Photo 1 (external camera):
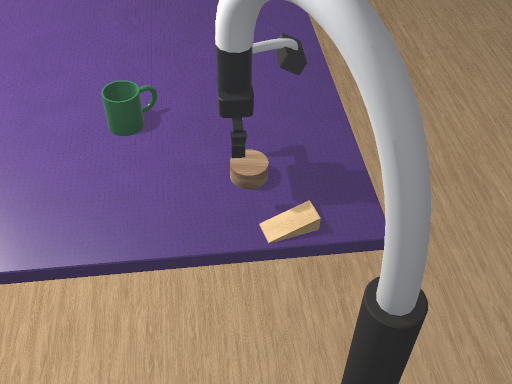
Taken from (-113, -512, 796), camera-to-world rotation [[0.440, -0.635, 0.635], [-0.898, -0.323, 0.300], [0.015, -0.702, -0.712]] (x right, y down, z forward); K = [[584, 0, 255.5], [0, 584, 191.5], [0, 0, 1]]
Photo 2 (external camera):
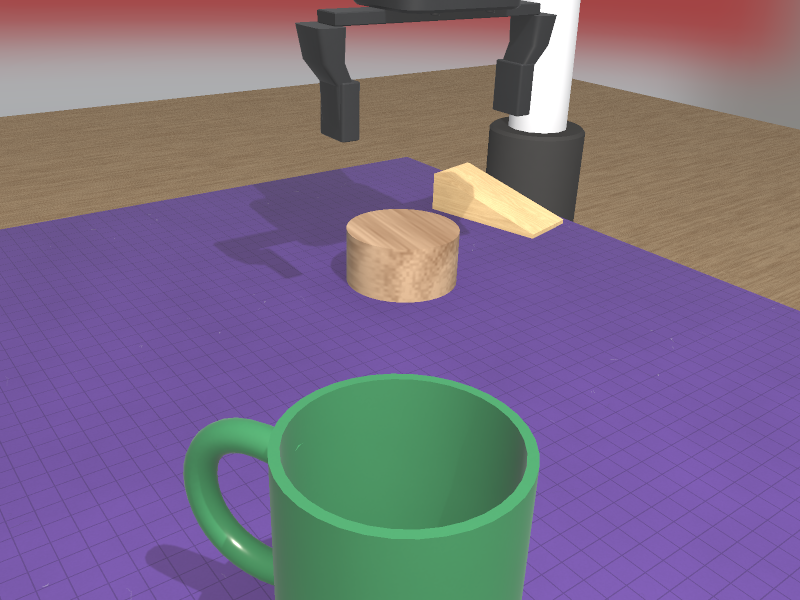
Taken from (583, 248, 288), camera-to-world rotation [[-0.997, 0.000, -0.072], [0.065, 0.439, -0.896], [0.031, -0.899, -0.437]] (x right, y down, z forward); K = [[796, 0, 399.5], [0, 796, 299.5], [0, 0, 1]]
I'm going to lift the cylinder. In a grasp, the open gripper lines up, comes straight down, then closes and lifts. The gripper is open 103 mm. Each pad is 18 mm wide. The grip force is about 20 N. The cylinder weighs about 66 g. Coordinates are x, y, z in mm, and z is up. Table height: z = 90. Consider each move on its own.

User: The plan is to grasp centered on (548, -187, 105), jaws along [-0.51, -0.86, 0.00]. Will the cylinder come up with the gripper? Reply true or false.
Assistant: true

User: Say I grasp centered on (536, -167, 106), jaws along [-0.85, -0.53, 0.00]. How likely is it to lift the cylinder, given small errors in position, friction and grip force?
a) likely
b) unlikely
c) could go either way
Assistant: c

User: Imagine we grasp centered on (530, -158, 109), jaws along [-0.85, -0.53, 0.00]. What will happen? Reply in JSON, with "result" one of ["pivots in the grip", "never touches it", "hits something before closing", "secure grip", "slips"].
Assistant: {"result": "slips"}
